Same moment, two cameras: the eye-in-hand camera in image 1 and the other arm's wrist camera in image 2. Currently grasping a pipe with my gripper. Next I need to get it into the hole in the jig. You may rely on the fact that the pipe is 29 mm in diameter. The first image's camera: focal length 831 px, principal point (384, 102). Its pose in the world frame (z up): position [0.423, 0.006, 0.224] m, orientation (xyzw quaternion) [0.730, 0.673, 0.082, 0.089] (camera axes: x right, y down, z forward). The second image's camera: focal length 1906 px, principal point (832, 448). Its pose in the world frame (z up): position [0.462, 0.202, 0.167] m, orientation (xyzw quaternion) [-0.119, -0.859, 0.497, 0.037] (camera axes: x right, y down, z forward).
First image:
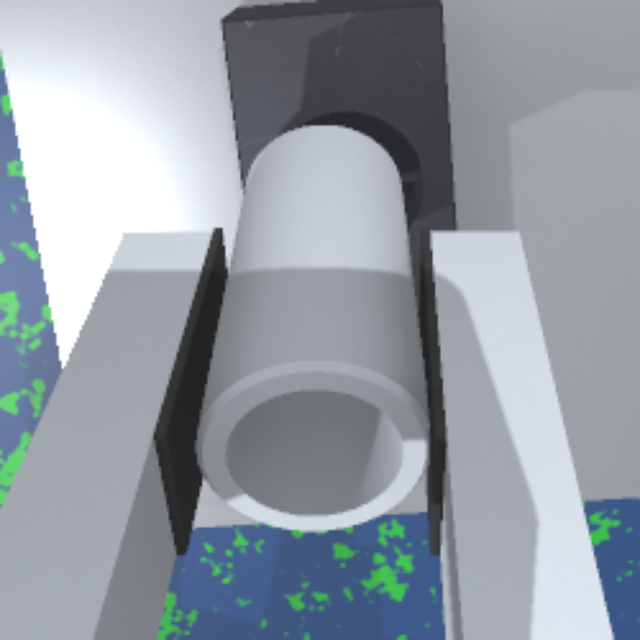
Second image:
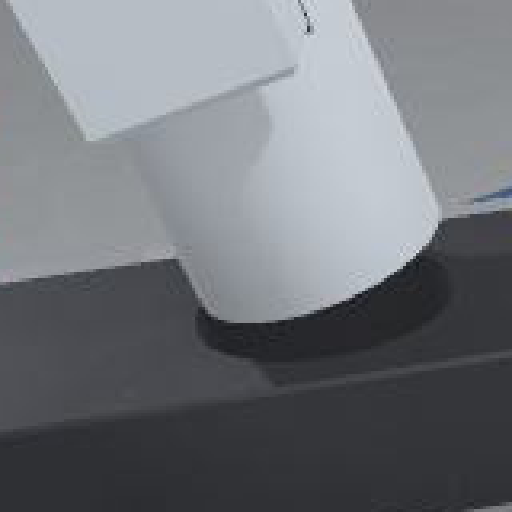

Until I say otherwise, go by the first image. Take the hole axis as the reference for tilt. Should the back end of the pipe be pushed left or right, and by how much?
Left, 5°
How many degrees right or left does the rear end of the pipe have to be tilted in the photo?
5° left.
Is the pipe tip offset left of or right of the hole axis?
left
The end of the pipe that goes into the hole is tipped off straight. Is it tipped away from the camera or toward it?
toward
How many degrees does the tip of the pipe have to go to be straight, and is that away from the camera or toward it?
12°, away from the camera
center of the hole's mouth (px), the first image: (347, 185)
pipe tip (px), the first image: (324, 193)
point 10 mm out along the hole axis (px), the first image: (344, 204)
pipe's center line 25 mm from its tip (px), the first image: (321, 278)
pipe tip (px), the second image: (321, 252)
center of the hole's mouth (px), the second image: (326, 302)
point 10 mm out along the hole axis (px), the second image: (309, 221)
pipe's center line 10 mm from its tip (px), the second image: (285, 177)
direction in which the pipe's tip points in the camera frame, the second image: [0.25, 0.79, 0.56]
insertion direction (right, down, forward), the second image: [0.06, 0.86, 0.50]
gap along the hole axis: 4.4 mm
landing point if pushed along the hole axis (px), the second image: (328, 286)
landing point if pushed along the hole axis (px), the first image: (325, 185)
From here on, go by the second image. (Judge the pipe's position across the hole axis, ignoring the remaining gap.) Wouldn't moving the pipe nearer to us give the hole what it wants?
Yes
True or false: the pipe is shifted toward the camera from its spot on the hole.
False
